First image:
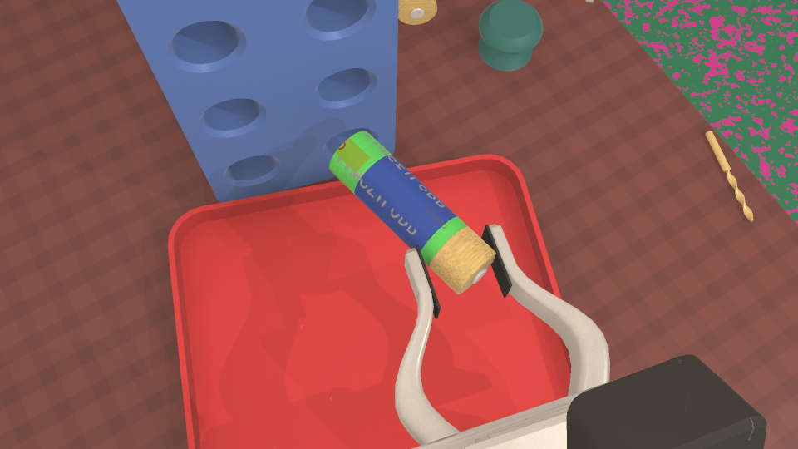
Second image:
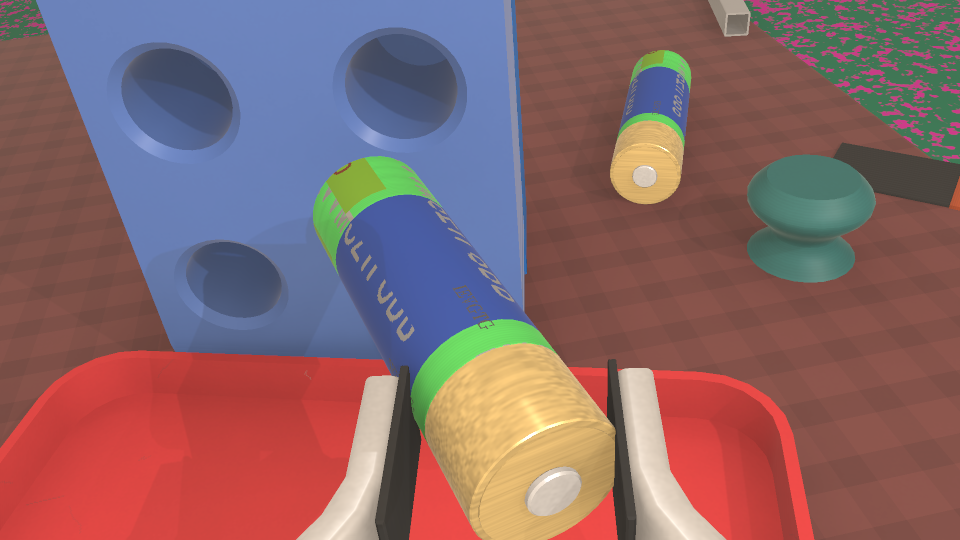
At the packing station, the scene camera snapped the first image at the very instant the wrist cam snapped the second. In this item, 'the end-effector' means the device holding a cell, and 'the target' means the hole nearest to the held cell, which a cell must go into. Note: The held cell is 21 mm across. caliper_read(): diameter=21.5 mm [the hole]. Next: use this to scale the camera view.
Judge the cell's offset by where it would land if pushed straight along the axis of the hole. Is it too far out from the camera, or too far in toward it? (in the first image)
Too far out from the camera, 12.6 mm.
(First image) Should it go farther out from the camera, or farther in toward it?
Farther in toward the camera, 12.6 mm.
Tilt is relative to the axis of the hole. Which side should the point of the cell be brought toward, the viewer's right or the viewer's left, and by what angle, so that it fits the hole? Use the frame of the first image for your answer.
The viewer's right, 26°
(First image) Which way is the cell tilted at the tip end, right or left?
Left
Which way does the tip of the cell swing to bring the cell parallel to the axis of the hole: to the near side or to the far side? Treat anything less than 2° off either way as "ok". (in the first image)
far side
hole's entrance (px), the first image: (345, 89)
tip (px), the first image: (348, 150)
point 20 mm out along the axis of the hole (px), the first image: (360, 132)
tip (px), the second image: (369, 208)
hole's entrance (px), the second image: (399, 93)
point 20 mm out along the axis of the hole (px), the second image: (386, 143)
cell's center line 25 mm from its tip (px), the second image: (418, 283)
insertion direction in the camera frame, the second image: [0.04, -0.60, 0.80]
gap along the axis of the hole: 19.0 mm
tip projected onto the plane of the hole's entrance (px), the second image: (383, 156)
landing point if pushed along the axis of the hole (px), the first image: (334, 110)
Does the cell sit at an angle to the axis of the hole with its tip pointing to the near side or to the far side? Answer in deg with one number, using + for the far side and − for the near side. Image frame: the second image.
9
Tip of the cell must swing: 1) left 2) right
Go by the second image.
2
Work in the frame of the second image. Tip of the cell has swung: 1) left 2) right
1
